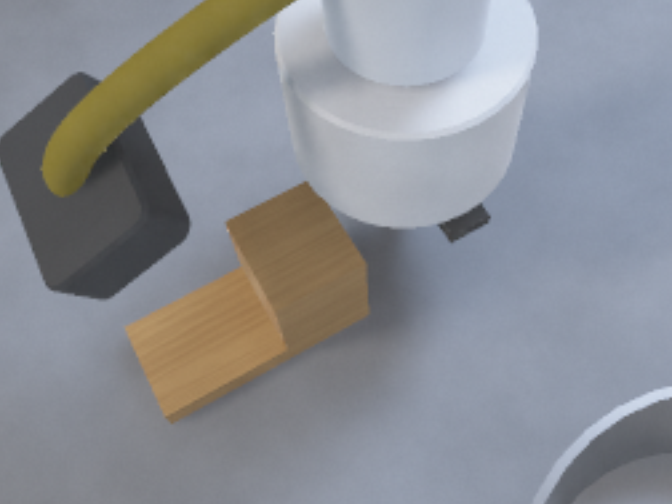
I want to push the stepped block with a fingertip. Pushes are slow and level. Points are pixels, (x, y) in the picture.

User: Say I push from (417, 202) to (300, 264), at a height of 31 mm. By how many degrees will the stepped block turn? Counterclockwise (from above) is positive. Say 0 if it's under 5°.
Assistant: 0
